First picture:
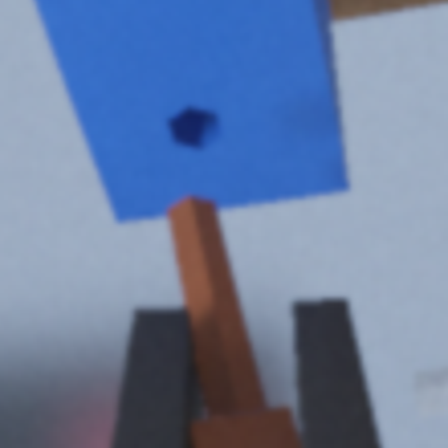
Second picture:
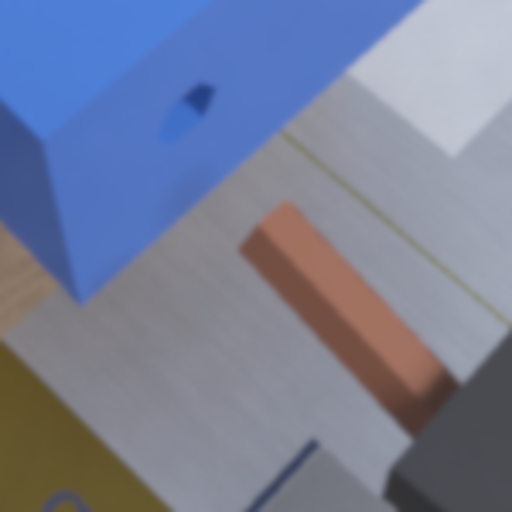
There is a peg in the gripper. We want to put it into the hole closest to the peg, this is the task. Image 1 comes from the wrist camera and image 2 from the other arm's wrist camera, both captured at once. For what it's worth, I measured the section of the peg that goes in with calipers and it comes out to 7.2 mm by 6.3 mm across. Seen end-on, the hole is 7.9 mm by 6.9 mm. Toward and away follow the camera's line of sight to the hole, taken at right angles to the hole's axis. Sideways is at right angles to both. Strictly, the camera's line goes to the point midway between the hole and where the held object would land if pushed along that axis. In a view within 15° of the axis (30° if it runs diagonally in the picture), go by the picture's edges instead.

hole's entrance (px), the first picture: (195, 128)
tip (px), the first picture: (192, 215)
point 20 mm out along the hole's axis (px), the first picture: (189, 235)
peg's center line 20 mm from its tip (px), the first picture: (218, 332)
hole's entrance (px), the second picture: (186, 113)
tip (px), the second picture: (264, 225)
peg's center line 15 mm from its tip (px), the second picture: (380, 350)
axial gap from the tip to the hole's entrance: 13.7 mm
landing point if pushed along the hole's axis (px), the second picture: (164, 129)
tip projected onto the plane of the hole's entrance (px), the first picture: (196, 144)
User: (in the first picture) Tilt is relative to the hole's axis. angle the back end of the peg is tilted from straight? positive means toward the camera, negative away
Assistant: +3°
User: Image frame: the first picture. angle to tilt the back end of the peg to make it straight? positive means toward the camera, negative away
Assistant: -3°
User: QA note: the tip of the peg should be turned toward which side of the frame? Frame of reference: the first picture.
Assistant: Right
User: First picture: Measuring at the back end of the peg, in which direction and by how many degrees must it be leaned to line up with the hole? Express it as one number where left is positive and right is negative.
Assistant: +10°
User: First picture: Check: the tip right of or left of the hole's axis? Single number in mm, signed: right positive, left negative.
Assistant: +0.3
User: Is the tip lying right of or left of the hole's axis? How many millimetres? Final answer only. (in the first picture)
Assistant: 0.3 mm right
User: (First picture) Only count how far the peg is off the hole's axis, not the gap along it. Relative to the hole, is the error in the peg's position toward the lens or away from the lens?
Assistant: Away from the lens
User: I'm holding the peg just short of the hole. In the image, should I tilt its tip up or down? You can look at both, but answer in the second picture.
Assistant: Down
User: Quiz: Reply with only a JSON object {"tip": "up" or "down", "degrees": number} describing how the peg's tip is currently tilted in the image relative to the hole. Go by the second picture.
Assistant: {"tip": "up", "degrees": 3}
